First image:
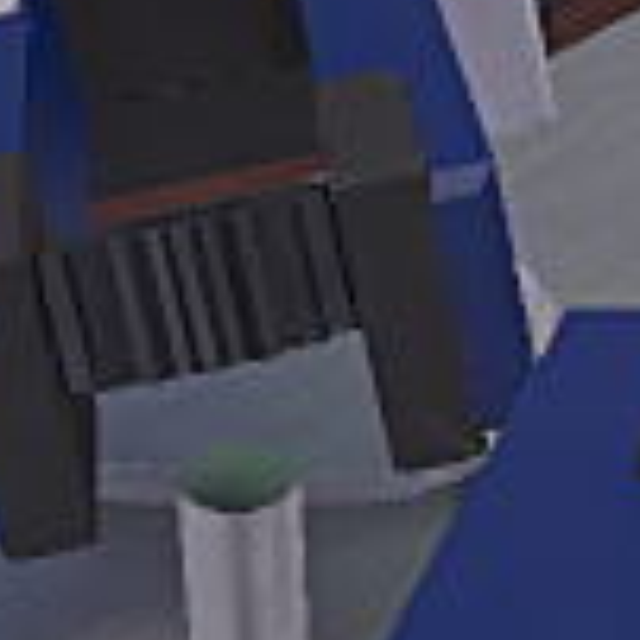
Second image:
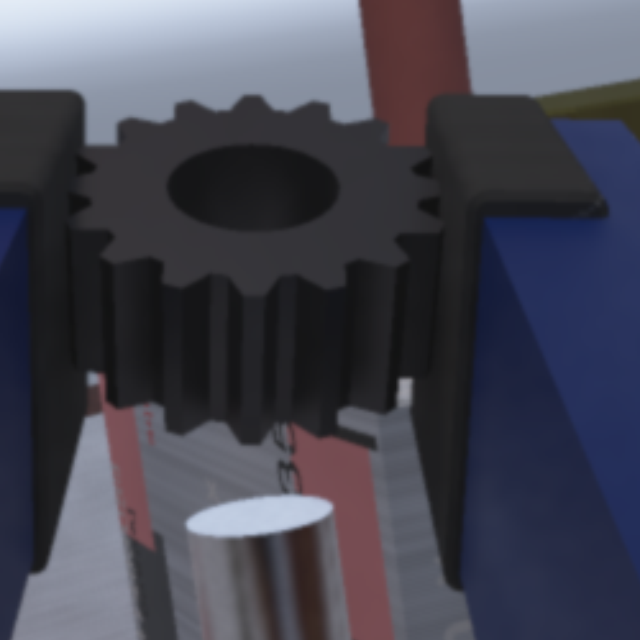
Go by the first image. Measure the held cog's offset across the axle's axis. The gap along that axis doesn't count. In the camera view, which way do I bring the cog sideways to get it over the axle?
To the right

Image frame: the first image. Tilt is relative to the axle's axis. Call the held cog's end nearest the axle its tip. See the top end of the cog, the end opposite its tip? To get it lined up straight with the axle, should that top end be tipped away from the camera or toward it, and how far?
Toward the camera, 27 degrees.

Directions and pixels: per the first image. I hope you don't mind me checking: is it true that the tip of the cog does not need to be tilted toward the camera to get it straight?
Yes

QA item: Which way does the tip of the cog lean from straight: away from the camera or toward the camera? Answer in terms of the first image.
The tip leans 27° toward the camera.

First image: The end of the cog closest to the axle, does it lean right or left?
It leans right.
